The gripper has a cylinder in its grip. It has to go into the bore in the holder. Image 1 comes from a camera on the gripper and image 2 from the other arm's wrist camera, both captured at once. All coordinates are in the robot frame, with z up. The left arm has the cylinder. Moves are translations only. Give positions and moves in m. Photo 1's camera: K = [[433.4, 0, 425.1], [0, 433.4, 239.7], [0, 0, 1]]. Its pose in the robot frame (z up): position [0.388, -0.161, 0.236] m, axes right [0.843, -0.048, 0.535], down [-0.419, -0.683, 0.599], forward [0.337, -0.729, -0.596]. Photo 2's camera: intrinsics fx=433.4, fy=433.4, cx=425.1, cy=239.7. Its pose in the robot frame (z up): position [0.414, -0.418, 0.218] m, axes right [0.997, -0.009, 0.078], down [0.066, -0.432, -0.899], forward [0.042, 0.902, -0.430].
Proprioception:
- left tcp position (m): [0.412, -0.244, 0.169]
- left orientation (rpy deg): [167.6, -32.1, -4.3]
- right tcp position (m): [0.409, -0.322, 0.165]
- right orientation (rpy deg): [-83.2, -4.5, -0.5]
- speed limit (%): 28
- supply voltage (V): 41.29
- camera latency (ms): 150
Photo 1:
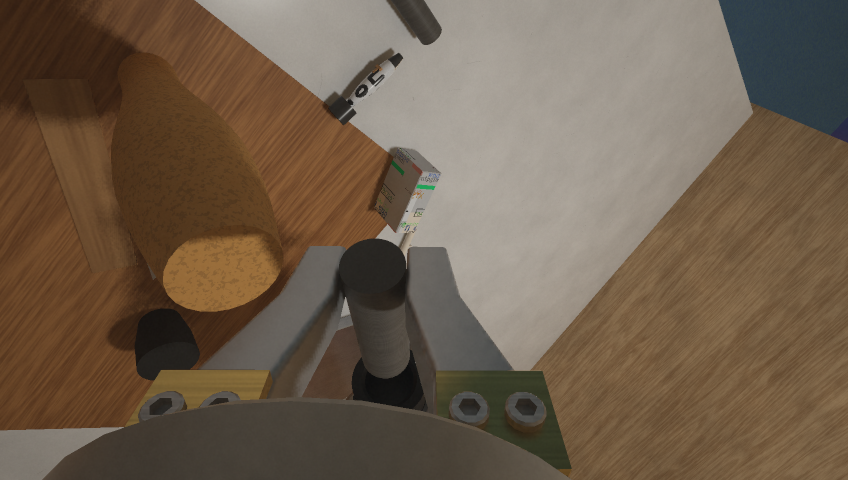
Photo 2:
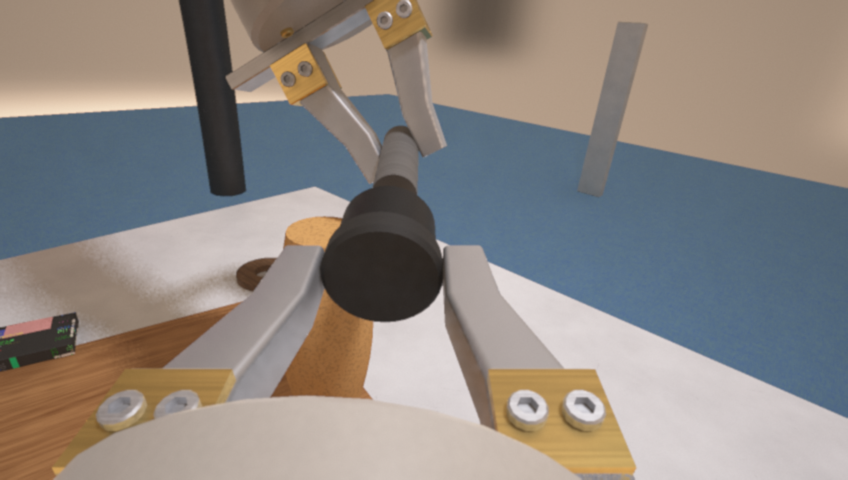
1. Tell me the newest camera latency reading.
150 ms
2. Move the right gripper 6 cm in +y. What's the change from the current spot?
[0.000, 0.060, 0.000]
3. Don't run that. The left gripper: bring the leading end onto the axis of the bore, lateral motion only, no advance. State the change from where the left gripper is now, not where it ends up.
[0.000, 0.000, 0.000]
